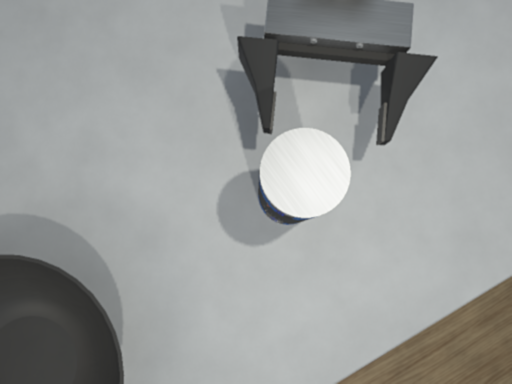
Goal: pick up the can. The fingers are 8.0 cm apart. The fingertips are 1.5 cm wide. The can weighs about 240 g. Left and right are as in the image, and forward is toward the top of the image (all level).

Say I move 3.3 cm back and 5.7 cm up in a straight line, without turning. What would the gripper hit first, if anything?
The can
